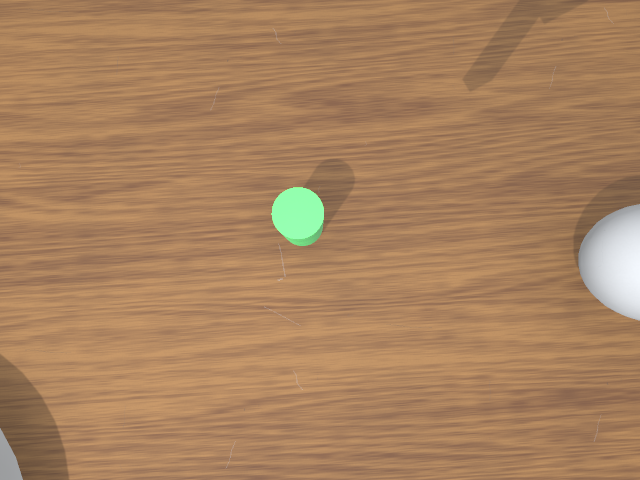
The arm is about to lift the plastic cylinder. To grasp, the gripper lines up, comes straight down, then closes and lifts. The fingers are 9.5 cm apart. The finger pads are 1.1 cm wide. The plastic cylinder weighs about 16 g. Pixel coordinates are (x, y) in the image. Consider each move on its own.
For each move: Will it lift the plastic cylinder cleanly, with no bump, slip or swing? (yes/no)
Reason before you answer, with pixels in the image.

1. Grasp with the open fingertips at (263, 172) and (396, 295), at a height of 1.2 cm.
Way in: clear.
The fingers overlap it by 3.2 cm from their tips.
Width at the pads: 2.2 cm
Once gripped, the pads press on it head-on.
Weight: about 16 g
Center of mass: (300, 220), 0.7 cm horizontally from the middle of where it's gripped
The pads can hold that.
Answer: yes

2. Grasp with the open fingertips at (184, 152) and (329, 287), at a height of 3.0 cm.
Way in: clear.
The fingers overlap it by 1.4 cm from their tips.
They only catch its edge, so the first finger pushes it aside.
Answer: no

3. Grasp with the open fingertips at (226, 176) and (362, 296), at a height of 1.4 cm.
Way in: clear.
The fingers overlap it by 3.0 cm from their tips.
Width at the pads: 2.1 cm
Once gripped, the pads press on it about 10° from head-on.
Weight: about 16 g
Center of mass: (300, 220), 0.8 cm horizontally from the middle of where it's gripped
The pads can hold that.
Answer: yes

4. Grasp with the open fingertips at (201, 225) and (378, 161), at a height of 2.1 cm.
Way in: clear.
The fingers overlap it by 2.3 cm from their tips.
They meet a corner or a slope.
That's too steep for friction to hold.
Answer: no

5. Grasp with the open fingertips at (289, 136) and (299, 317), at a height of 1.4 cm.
Way in: clear.
The fingers overlap it by 3.0 cm from their tips.
Width at the pads: 2.2 cm
Once gripped, the pads press on it head-on.
Weight: about 16 g
Center of mass: (300, 220), 0.4 cm horizontally from the middle of where it's gripped
The pads can hold that.
Answer: yes

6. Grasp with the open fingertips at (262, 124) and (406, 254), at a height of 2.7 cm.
Way in: clear.
Between the pads: nothing. They close 0.5 cm to the side of it.
Answer: no

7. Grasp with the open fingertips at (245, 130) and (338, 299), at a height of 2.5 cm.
Way in: clear.
The fingers overlap it by 1.9 cm from their tips.
Width at the pads: 2.2 cm
Once gripped, the pads press on it head-on.
Weight: about 16 g
Center of mass: (300, 220), 0.3 cm horizontally from the middle of where it's gripped
The pads can hold that.
Answer: yes

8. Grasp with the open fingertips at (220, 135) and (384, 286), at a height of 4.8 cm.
Way in: clear.
Between the pads: nothing. They close 0.4 cm short of it.
Answer: no
